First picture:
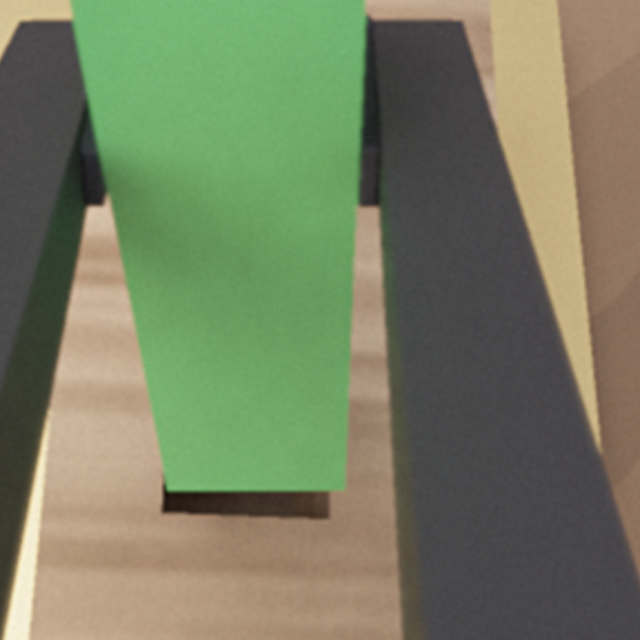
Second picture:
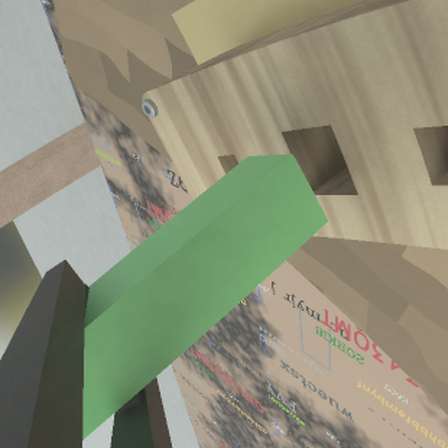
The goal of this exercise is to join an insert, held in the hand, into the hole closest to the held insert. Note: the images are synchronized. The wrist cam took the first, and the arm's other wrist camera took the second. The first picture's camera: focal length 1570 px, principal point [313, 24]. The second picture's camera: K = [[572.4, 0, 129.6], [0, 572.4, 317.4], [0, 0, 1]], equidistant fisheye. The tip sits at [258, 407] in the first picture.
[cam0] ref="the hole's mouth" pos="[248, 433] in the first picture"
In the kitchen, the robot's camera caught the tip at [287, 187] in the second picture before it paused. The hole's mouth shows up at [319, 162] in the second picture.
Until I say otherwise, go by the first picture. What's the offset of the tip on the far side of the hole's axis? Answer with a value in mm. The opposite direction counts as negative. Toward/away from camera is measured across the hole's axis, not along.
-2
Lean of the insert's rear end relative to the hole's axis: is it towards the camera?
no
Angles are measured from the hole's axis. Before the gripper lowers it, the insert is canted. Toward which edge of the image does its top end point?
Left
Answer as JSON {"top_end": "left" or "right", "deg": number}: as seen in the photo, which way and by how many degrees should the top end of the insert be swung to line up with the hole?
{"top_end": "right", "deg": 7}
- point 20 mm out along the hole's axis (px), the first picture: [264, 368]
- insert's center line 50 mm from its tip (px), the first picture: [240, 145]
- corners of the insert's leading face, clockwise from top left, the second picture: [248, 156], [292, 153], [328, 221], [282, 215]
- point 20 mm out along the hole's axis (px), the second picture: [263, 200]
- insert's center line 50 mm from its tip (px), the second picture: [124, 327]
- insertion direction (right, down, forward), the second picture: [0.79, -0.57, 0.25]
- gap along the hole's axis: 13 mm
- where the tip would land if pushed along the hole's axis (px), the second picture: [323, 162]
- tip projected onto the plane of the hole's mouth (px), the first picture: [247, 448]
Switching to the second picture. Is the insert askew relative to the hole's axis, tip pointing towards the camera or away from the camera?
towards
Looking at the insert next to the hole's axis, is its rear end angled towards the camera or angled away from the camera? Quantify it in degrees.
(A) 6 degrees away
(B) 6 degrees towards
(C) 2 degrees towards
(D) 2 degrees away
A
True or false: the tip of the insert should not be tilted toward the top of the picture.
True
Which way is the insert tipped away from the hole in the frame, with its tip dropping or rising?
rising
